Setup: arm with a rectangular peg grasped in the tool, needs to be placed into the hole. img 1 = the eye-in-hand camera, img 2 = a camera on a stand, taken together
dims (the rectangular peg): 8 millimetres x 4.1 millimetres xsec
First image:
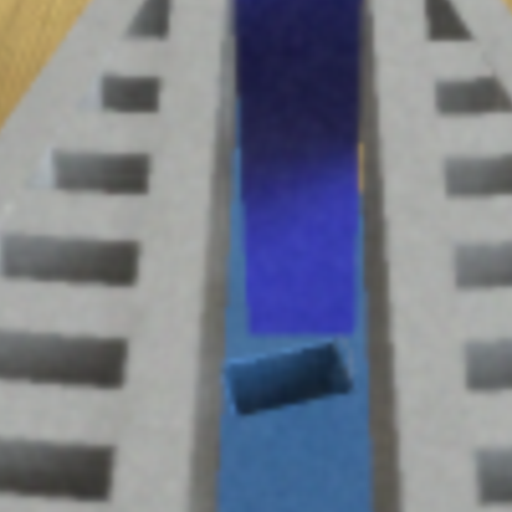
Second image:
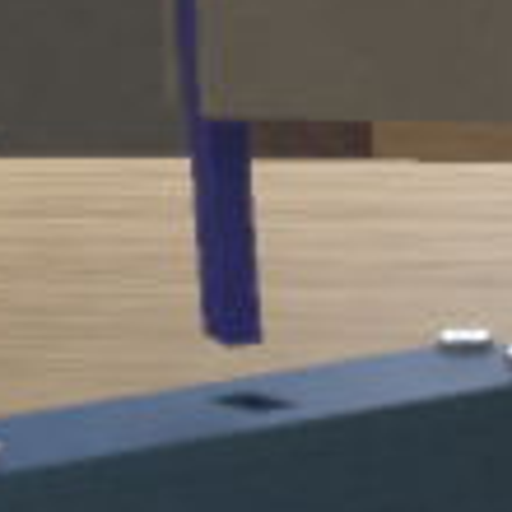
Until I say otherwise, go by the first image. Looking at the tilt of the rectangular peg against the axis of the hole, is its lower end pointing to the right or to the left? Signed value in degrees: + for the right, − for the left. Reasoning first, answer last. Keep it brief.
Lower end at (301, 318)
30 mm back along its center line: (298, 49)
If it were straight, that would be at (304, 62)
The difference has a component of 6.1 px to the left
At about 15.42 px/mm, that's 6.1 / 15.42 = 0.4 mm
Its top leans asin(0.4 / 30) = 1° that way, so its lower end points to the right
Answer: 1
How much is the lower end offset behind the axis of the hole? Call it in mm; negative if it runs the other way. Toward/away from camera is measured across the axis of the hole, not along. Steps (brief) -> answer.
The first image: lower end at (301, 318), hole at (285, 377)
The second image: lower end at (232, 339), hole at (253, 402)
Let g be the gap along the axis, d the offset away from the first image's camera, and s the offset to the right in the first image
s ≈ 1.2 mm
In the first image it looks 4.9 mm out along the axis: 0.54 g + 0.84 d - 0.01 s = 4.9
In the second image it looks 6.5 mm out along the axis: 0.98 g - 0.06 d + 0.19 s = 6.5
Solving: g = 6.5 mm, d = 1.7 mm
Answer: 1.7
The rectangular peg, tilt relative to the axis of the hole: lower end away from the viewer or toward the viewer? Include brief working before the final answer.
Lower end at (301, 318)
30 mm back along its center line: (298, 49)
If it were straight, that would be at (304, 62)
The difference has a component of 13.9 px away from the viewer
At about 10.41 px/mm, that's 13.9 / 10.41 = 1.3 mm
Its top leans asin(1.3 / 30) = 2° that way, so its lower end points toward the viewer
Answer: Toward
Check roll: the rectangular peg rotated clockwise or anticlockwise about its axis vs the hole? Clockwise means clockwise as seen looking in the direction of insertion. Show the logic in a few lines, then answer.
Across its lower end, its midline runs from (249, 317) to (353, 317)
Matched to the hole, that would run from (251, 329) to (351, 306)
So it's rolled about 17° clockwise
Answer: Clockwise
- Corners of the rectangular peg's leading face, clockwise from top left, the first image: (250, 298), (353, 298), (354, 337), (248, 337)
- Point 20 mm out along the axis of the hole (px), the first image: (285, 234)
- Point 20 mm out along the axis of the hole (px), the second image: (247, 212)
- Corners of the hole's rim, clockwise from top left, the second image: (208, 399), (249, 392), (298, 405), (257, 412)
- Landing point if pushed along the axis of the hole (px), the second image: (234, 401)
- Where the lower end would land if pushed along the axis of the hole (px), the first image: (301, 361)
